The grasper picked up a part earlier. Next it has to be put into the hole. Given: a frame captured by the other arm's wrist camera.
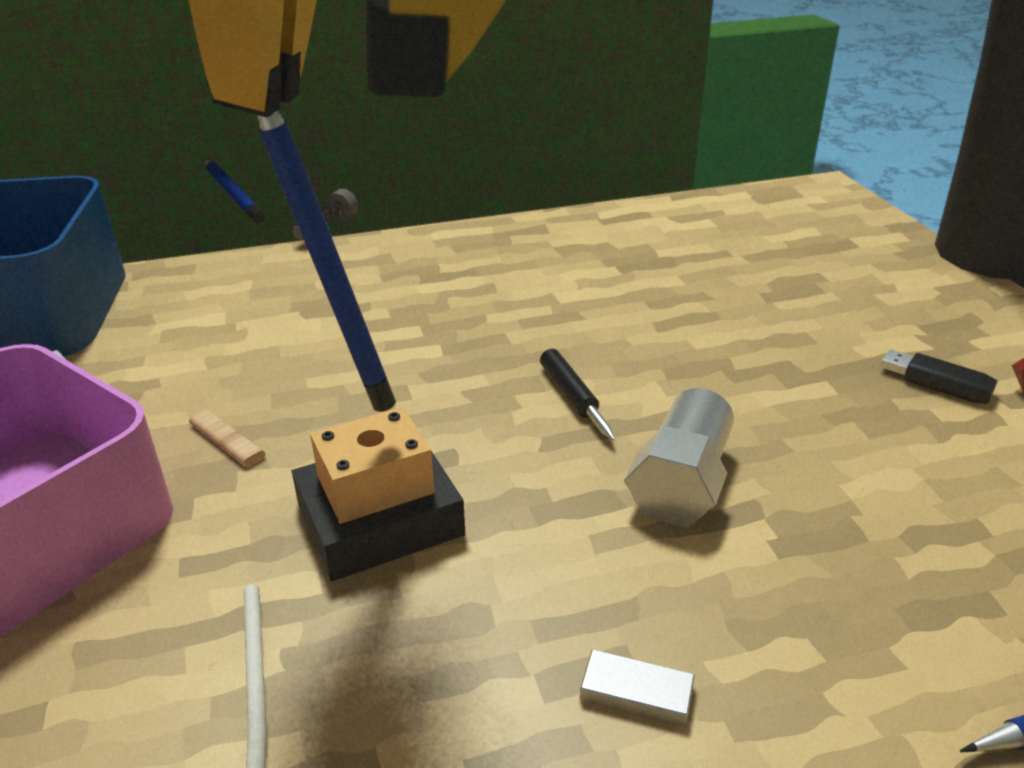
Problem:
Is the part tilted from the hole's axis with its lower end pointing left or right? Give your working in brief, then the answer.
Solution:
Lower end at [385, 406]
50 mm back along its center line: [337, 286]
If it were straight, that would be at [371, 284]
The difference has a component of 34.1 px left
At about 3.05 px/mm, that's 34.1 / 3.05 = 11.2 mm
Its top leans asin(11.2 / 50) = 13° that way, so its lower end points right
Final answer: Right
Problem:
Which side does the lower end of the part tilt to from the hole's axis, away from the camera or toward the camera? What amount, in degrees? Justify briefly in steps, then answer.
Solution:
If it were straight, the part would be seen about 54° from end-on
It's seen about 60° from end-on
Its top leans 60 - 54 = 6° away from the camera, so its lower end points toward the camera
Final answer: Toward, 6 degrees
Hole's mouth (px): [370, 438]
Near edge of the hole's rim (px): [371, 446]
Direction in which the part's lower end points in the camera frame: [0.25, 0.82, 0.52]
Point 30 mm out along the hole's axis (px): [361, 371]
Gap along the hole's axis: 15.6 mm
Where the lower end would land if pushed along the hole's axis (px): [389, 440]
